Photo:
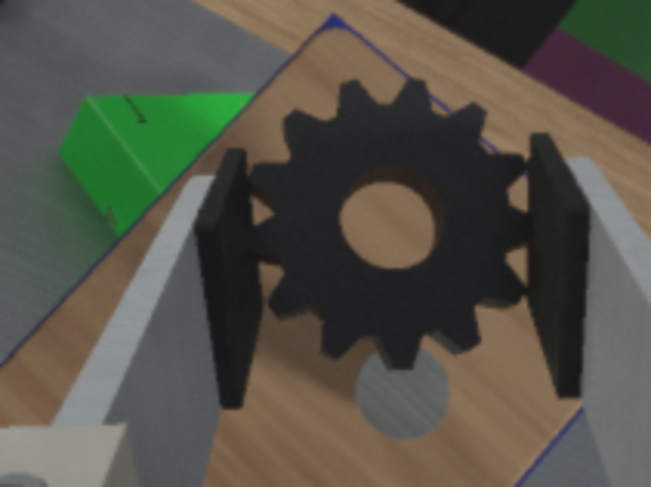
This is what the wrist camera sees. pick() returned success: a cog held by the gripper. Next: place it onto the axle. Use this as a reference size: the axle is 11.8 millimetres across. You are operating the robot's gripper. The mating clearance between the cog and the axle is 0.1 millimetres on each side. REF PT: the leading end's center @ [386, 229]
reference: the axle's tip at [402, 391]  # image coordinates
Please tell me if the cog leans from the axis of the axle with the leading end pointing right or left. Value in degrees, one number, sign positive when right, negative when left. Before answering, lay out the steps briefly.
Leading end at [386, 229]
10 mm back along its center line: [394, 213]
If it were straight, that would be at [387, 216]
The difference has a component of 7.7 px right
At about 8.84 px/mm, that's 7.7 / 8.84 = 0.9 mm
Its rear end leans asin(0.9 / 10) = 5° that way, so its leading end points left
=> -5
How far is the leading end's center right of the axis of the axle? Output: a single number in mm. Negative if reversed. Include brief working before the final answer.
Leading end at [386, 229], axle at [402, 391]
Gap along the axis ≈ 5.1 mm
Pushed straight on, it lands at [385, 234]
Its miss has a component of 15.0 px left
Scale that way ≈ 7.82 px/mm
Offset = 15.0 / 7.82 = 1.9 mm
=> -1.9
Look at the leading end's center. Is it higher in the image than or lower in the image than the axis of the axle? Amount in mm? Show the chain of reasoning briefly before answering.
Leading end at [386, 229], axle at [402, 391]
Gap along the axis ≈ 5.1 mm
Pushed straight on, it lands at [385, 234]
Its miss has a component of 156.3 px up in the image
Scale that way ≈ 7.87 px/mm
Offset = 156.3 / 7.87 = 19.9 mm
=> higher, 19.9 mm
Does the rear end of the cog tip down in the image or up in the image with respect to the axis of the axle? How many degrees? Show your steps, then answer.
Leading end at [386, 229]
10 mm back along its center line: [394, 213]
If it were straight, that would be at [387, 216]
The difference has a component of 3.9 px up in the image
At about 8.71 px/mm, that's 3.9 / 8.71 = 0.4 mm
Its rear end leans asin(0.4 / 10) = 2° that way, so its leading end points down in the image
=> up, 2 degrees
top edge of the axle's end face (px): [402, 343]
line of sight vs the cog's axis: 12 degrees
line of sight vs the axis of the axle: 3 degrees
